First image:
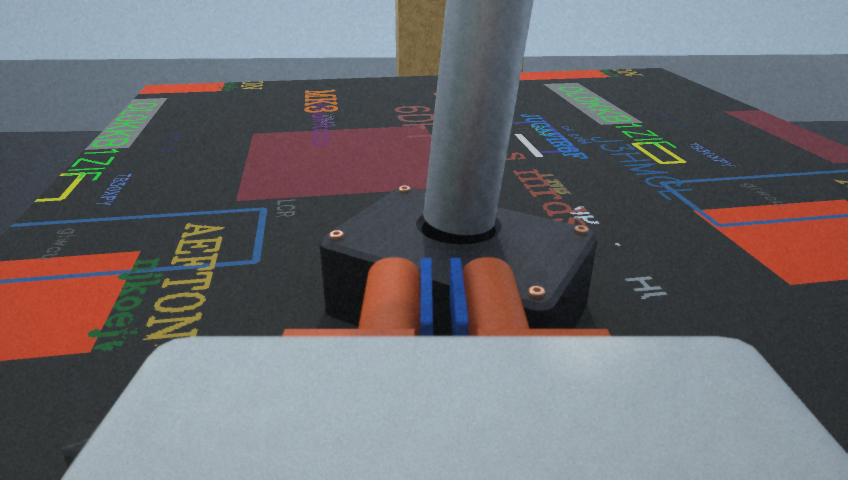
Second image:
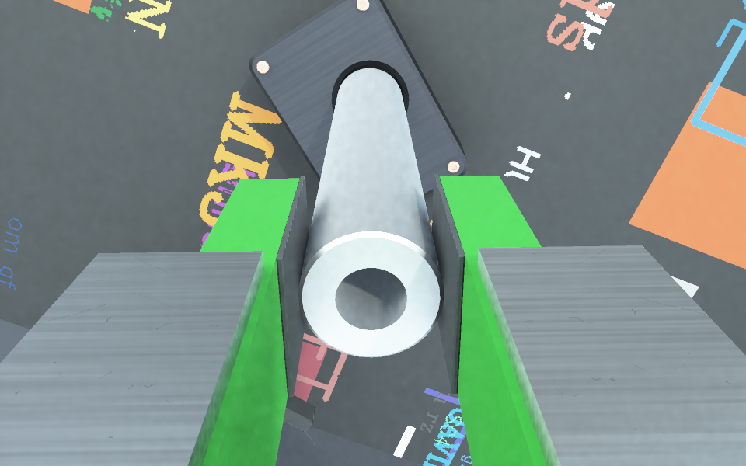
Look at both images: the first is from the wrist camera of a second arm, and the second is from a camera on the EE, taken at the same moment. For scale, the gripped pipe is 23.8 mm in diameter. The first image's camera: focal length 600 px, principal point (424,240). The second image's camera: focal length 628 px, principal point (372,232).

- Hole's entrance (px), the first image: (458,223)
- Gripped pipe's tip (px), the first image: (459,217)
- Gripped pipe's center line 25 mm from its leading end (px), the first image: (469,146)
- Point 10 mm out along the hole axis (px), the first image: (459,196)
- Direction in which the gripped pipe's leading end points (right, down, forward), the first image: [-0.10, 0.86, 0.49]
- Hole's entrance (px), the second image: (370,100)
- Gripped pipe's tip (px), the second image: (369,101)
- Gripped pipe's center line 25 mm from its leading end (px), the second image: (369,118)
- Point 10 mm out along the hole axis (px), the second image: (368,104)
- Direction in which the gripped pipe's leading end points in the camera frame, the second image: [-0.01, -0.42, 0.91]
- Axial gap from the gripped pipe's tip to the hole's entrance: 2.5 mm
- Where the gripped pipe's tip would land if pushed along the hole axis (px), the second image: (370,100)
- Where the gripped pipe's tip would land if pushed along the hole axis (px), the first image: (458,224)

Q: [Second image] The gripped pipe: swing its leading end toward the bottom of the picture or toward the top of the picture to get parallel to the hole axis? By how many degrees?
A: 4° down

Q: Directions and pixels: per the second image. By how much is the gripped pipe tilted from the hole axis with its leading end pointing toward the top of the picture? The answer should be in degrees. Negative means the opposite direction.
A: 4

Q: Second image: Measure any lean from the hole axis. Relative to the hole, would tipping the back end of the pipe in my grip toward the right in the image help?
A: No
